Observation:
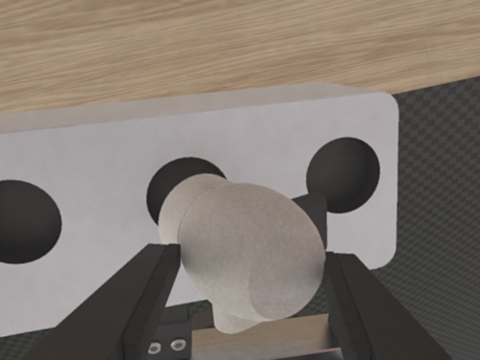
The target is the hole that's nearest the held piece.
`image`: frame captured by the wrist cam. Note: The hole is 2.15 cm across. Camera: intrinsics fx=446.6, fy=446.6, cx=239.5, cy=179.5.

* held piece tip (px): [199, 217]
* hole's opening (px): [189, 198]
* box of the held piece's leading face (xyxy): [158, 175, 235, 257]
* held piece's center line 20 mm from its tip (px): [246, 247]
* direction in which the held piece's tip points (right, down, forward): [-0.54, -0.23, 0.81]
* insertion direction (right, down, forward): [-0.20, -0.26, 0.94]
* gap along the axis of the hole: 11 mm
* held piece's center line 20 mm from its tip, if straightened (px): [211, 252]
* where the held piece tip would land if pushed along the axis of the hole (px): [194, 202]
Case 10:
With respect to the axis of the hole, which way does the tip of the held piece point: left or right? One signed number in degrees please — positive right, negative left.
-20.2
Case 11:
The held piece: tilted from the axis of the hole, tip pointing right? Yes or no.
no
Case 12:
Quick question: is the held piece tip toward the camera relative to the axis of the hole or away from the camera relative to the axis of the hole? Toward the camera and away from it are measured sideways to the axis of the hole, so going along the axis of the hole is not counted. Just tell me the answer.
away
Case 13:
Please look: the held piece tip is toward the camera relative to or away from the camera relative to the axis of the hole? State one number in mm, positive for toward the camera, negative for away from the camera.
-2
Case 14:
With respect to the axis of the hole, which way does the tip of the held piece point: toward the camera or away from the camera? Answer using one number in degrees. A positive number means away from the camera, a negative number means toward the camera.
-6.0
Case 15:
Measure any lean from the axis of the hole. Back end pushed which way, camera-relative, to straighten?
Toward the camera.
